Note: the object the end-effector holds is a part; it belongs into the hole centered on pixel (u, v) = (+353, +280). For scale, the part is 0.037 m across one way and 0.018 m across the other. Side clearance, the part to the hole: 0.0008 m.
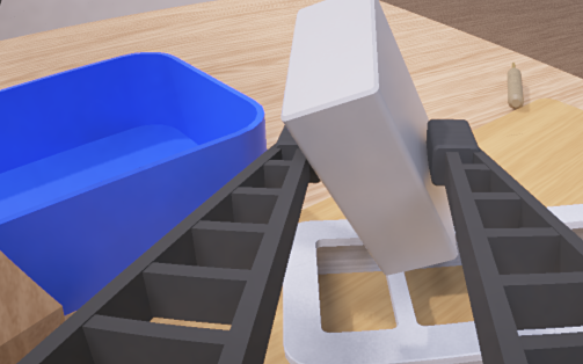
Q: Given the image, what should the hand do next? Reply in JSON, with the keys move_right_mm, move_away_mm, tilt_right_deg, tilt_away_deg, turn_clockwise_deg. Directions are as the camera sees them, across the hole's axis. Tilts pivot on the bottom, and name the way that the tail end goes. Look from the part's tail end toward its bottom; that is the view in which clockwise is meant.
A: {"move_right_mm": -15.1, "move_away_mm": 0.0, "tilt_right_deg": 22, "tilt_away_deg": 17, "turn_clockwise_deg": -8}
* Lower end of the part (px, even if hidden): (414, 207)
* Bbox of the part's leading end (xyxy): [380, 148, 456, 275]
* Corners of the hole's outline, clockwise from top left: (315, 239), (379, 236), (399, 328), (321, 333)
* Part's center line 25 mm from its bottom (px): (379, 139)
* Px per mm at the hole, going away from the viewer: 2.4
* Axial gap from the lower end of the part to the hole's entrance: 25.4 mm
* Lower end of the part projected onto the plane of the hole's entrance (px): (408, 283)
